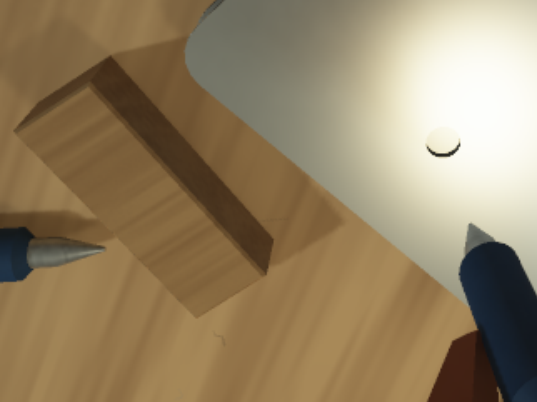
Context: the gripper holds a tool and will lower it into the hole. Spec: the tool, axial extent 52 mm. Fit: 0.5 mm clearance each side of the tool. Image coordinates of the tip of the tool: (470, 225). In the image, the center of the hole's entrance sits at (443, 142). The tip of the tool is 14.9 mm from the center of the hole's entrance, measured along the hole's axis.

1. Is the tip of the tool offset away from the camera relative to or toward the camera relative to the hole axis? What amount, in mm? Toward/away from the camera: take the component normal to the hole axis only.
10.3 mm away

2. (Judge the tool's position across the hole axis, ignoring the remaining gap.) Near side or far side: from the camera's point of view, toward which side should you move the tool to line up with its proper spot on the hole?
Near side

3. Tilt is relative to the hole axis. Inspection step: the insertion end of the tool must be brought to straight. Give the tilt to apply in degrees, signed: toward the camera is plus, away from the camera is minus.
2.5°

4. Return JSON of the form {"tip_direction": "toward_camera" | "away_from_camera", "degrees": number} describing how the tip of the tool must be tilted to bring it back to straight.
{"tip_direction": "toward_camera", "degrees": 2.5}

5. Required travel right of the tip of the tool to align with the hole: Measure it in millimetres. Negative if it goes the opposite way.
-2.8

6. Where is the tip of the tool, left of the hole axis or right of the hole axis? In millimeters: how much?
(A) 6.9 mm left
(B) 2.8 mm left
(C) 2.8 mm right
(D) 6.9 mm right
C

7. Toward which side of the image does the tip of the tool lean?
Left

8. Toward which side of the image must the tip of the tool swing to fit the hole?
Right
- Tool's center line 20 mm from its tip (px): (495, 283)
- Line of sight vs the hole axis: 27.1°
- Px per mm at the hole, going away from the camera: 4.5
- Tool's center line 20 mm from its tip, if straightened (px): (481, 290)
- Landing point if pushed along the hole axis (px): (463, 185)
